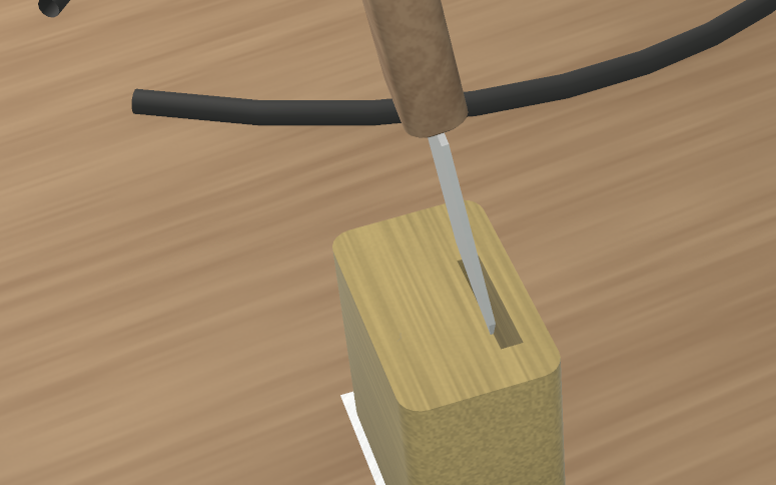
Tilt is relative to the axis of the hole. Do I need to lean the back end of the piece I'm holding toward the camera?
No.
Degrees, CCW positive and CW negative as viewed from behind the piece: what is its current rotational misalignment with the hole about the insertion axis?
-3.8°
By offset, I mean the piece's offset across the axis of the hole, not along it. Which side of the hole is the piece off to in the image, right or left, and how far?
Left, 1.3 mm
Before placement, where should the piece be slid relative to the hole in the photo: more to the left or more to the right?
It should be slid more to the right.
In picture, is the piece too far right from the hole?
No
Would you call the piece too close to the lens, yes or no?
Yes
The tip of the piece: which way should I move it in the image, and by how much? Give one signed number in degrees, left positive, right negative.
7.1°
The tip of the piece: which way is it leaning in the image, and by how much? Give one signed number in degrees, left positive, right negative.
-7.1°
